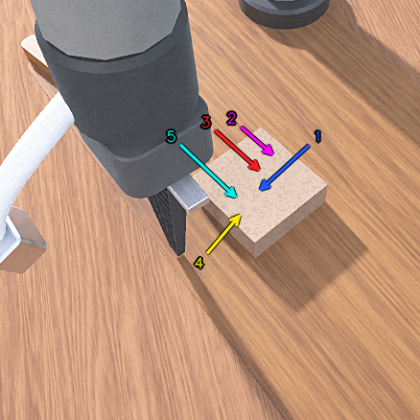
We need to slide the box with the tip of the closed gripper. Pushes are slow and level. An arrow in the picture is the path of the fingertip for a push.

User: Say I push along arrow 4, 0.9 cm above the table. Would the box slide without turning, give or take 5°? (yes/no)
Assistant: yes
